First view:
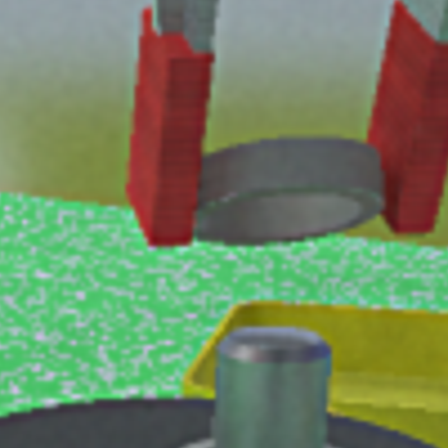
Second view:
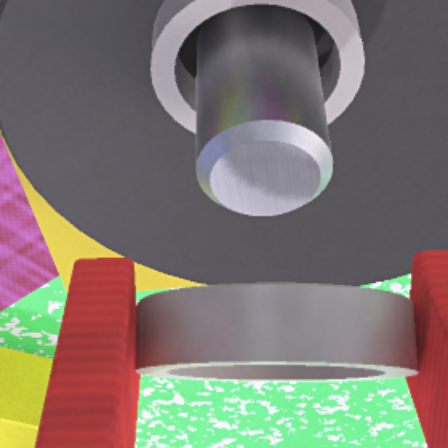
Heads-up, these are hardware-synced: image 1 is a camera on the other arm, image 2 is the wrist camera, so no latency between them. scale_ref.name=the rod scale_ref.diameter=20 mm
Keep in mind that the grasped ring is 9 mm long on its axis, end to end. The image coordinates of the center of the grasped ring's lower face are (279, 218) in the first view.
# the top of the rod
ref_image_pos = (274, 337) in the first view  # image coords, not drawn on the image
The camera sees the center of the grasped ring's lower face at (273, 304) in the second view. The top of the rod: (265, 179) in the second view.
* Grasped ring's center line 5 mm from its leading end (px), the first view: (277, 190)
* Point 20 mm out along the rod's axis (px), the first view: (281, 224)
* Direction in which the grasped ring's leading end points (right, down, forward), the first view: [0.05, 0.99, -0.12]
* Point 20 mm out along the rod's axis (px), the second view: (273, 294)
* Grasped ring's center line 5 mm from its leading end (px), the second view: (274, 344)
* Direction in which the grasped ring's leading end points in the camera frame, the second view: [0.01, -0.94, 0.34]
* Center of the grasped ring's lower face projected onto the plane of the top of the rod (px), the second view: (265, 183)
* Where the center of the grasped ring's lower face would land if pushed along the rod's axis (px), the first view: (273, 336)
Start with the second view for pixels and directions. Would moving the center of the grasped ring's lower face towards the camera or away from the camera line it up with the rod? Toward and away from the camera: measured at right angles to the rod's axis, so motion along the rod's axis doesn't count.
Towards
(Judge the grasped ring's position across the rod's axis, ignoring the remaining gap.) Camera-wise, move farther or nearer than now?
Nearer
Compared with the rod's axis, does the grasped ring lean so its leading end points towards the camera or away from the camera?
Towards
